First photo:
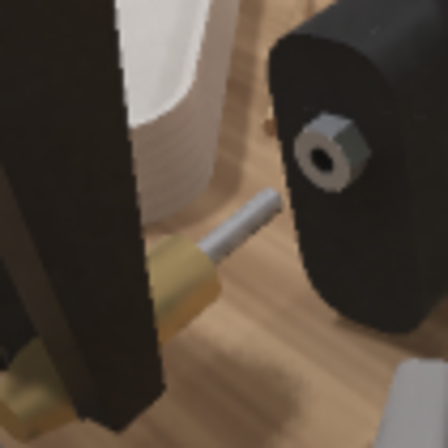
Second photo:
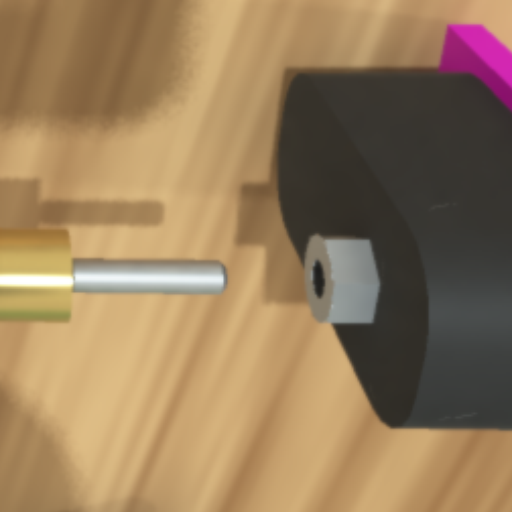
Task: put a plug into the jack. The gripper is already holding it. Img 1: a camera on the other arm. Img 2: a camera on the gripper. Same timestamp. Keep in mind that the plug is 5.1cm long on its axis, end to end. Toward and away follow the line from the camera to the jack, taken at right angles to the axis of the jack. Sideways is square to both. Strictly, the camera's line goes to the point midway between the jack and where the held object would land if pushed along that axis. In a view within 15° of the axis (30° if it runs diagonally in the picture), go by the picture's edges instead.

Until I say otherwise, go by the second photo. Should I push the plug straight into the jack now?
Yes. It's lined up and straight, so slide it straight in.
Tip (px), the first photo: (275,198)
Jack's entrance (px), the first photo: (322,160)
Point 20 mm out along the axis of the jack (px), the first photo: (232,233)
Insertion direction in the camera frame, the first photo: [0.52, -0.44, 0.73]
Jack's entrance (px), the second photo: (318,278)
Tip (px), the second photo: (224,277)
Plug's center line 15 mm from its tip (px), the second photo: (93,275)
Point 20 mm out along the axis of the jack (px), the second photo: (143,277)
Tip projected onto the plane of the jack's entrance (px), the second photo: (318,278)
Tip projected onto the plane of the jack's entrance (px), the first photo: (321,160)

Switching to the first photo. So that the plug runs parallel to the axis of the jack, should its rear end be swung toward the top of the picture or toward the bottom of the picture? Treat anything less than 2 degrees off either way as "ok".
ok
